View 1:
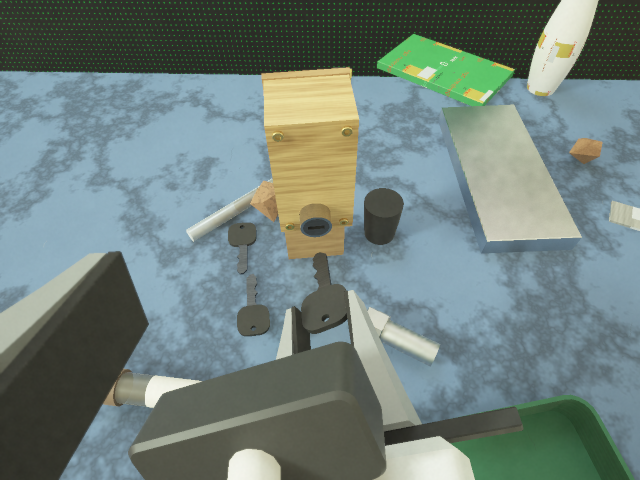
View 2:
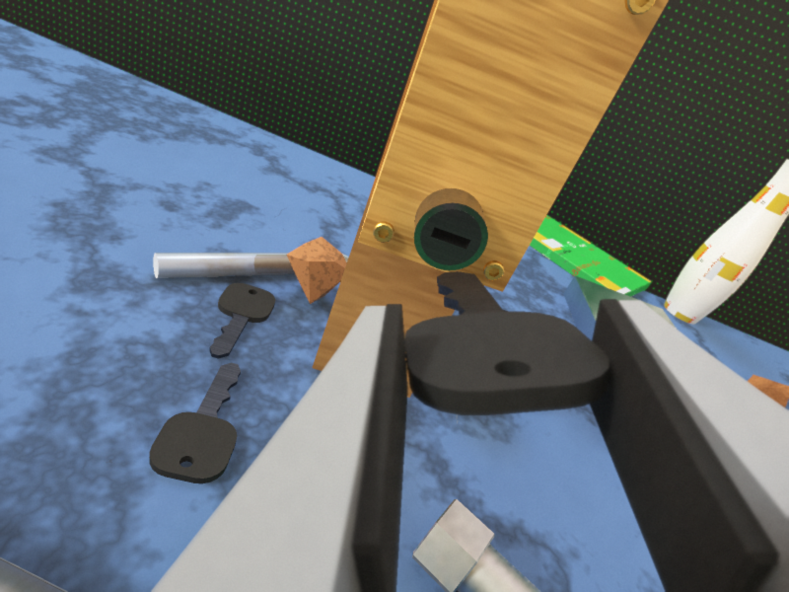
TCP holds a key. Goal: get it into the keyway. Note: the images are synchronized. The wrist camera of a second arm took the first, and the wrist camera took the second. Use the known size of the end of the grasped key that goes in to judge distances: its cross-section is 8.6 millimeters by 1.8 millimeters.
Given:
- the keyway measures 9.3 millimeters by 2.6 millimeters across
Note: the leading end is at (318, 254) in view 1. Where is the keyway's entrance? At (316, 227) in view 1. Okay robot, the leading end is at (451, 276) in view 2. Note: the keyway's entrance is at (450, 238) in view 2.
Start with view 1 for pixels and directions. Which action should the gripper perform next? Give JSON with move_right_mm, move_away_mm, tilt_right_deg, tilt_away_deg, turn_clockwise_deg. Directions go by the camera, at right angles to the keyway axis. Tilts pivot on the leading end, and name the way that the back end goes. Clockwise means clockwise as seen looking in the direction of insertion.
{"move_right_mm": 0.3, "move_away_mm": -0.7, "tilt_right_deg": -1, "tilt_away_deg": 16, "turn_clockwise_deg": 23}
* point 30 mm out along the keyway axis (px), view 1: (321, 273)
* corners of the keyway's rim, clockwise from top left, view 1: (307, 226), (324, 225), (324, 228), (307, 229)
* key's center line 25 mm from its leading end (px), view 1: (322, 287)
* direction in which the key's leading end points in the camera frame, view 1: [-0.09, -0.61, 0.79]
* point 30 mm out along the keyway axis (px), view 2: (457, 307)
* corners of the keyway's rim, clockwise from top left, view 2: (434, 226), (471, 240), (466, 249), (430, 236)
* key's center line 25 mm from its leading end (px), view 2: (475, 317)
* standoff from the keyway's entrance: 17.4 mm
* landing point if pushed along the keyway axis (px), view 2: (448, 240)
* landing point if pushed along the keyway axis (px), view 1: (315, 228)
